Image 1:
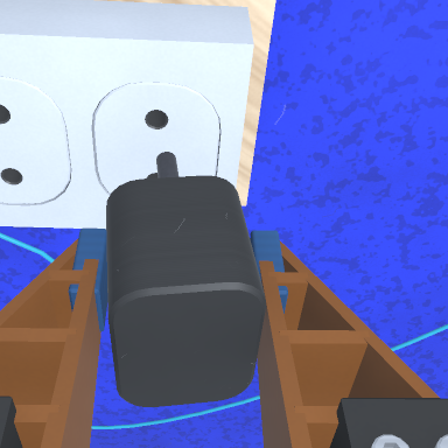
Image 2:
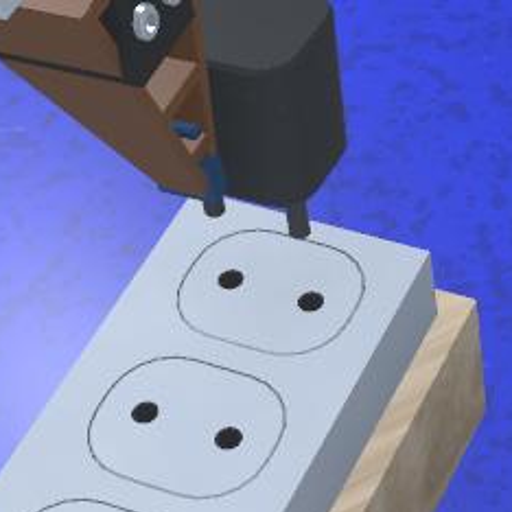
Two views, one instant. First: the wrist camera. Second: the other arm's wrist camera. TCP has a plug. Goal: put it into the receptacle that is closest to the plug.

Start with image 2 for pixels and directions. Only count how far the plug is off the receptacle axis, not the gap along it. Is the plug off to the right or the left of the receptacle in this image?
The right

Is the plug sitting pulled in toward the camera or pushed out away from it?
Pushed out away from the camera, 2.8 mm.

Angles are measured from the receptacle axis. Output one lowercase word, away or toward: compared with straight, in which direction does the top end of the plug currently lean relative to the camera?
away

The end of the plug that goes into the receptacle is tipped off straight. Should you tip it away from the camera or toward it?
away

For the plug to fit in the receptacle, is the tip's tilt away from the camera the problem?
No

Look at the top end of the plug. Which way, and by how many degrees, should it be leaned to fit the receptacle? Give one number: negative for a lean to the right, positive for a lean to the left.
+4.4°
